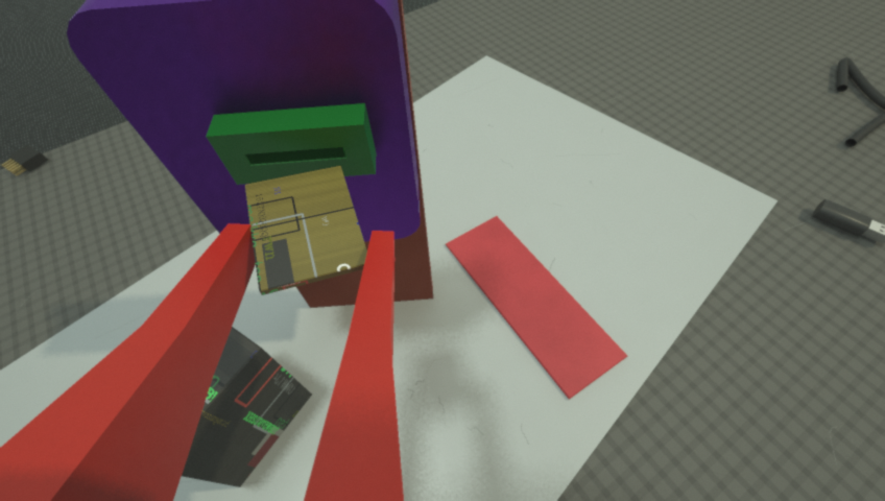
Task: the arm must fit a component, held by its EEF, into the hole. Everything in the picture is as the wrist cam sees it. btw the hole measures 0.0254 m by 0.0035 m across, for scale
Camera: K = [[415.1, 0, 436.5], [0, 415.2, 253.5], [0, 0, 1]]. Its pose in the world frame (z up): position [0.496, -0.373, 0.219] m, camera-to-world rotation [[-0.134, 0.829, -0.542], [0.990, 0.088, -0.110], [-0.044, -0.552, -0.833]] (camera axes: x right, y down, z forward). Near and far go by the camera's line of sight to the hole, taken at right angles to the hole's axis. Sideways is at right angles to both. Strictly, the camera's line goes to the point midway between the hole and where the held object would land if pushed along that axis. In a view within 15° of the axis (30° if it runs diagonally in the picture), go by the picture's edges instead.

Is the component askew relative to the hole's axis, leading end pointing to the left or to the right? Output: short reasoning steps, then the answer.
Leading end at (294, 177)
30 mm back along its center line: (315, 271)
If it were straight, that would be at (277, 277)
The difference has a component of 36.5 px to the right
At about 4.78 px/mm, that's 36.5 / 4.78 = 7.6 mm
Its tail end leans asin(7.6 / 30) = 15° that way, so its leading end points to the left
Answer: Left
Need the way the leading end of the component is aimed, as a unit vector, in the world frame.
[-0.89, -0.45, 0.02]
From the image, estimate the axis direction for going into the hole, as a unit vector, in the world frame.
[-0.98, -0.19, 0.00]
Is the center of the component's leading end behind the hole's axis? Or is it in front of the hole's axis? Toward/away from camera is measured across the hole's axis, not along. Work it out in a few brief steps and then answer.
Leading end at (294, 177), hole at (296, 156)
Gap along the axis ≈ 6.2 mm
Pushed straight in, it lands at (297, 160)
Its miss has a component of 3.5 px away from the viewer
Scale that way ≈ 2.7 px/mm
Offset = 3.5 / 2.7 = 1.3 mm
Answer: Behind
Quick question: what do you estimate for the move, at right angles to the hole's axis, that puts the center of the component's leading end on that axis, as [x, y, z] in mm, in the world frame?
[0.0, 0.0, 1.4]
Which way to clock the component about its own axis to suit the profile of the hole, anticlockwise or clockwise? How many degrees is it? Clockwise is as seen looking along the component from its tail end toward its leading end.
6 degrees anticlockwise
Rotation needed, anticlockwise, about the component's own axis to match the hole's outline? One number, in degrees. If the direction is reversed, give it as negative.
6
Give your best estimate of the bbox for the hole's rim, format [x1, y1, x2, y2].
[245, 147, 345, 165]
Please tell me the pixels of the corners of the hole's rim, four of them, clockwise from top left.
(245, 155), (342, 147), (345, 157), (251, 165)
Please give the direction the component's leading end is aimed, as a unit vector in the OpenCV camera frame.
[-0.33, -0.79, 0.52]
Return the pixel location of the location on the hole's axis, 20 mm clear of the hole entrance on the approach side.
(285, 215)
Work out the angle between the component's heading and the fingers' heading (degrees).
24
